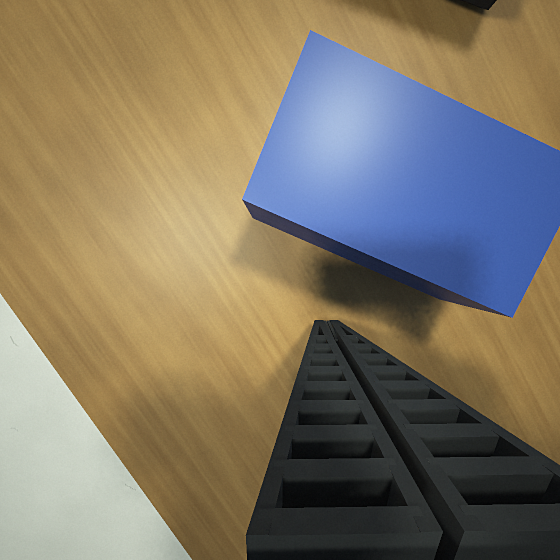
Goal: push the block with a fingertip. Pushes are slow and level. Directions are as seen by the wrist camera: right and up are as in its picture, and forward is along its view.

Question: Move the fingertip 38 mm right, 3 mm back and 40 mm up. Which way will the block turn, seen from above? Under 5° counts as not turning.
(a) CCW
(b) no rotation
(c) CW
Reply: a
